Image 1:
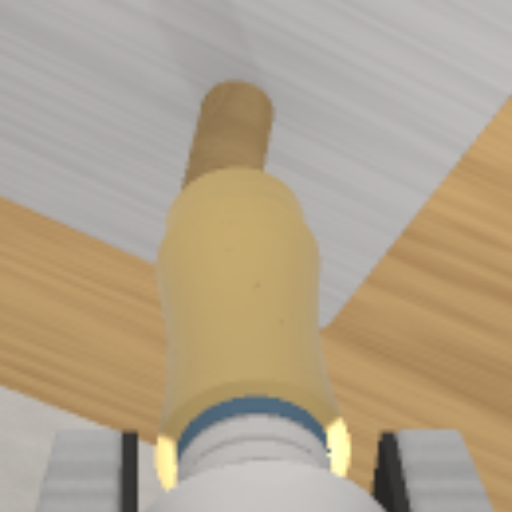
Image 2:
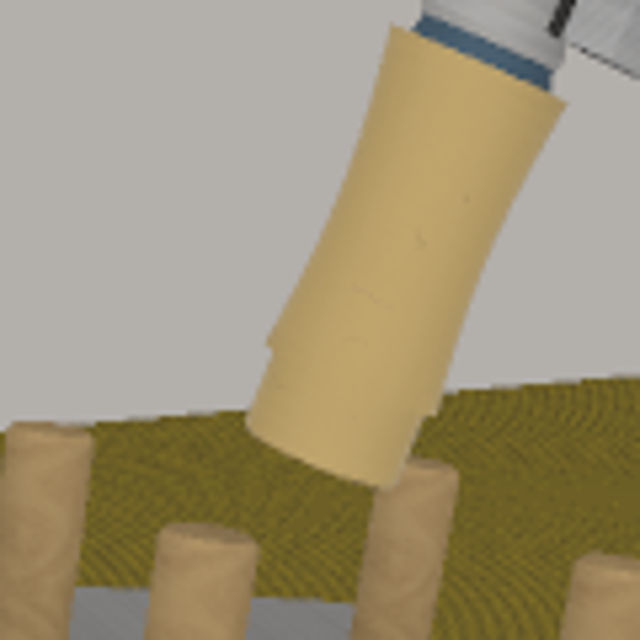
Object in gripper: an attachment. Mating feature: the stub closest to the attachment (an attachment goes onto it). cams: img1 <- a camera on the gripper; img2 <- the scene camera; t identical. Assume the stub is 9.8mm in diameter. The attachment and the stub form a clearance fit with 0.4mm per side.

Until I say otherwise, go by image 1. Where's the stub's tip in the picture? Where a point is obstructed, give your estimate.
[209, 243]
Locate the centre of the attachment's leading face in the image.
[234, 229]
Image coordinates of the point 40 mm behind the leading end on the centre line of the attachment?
[253, 465]
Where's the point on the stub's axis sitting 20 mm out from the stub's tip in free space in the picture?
[184, 361]
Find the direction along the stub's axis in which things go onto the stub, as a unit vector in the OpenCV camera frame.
[0.16, -0.78, 0.60]
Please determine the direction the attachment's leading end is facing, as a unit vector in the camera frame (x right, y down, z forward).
[0.00, -0.69, 0.73]
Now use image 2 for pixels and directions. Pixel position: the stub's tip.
[210, 532]
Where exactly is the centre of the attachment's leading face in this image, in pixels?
[319, 456]
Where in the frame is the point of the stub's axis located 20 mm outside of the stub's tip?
[242, 321]
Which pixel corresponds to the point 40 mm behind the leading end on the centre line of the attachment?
[485, 50]
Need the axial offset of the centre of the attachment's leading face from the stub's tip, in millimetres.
8 mm
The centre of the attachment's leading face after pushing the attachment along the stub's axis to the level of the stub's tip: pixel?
[305, 538]
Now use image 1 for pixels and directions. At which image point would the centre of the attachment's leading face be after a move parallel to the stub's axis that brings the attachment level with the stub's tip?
[243, 183]
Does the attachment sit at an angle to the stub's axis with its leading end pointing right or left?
left
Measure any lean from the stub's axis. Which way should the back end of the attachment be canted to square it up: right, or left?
It should be canted left.
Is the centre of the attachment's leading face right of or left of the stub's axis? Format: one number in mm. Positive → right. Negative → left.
3
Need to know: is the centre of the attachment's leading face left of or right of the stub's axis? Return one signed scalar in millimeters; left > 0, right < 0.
-3
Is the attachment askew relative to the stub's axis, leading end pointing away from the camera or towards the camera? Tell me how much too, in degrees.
away, 10°
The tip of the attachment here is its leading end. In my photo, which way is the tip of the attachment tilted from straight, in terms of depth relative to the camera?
Away from the camera
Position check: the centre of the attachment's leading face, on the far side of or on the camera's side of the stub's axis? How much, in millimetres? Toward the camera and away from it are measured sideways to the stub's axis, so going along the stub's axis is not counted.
camera's side, 10 mm
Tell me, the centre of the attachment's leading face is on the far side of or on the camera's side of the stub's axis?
camera's side
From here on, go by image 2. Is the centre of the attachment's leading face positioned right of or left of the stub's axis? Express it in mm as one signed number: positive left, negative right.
-9
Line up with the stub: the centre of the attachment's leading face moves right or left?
left
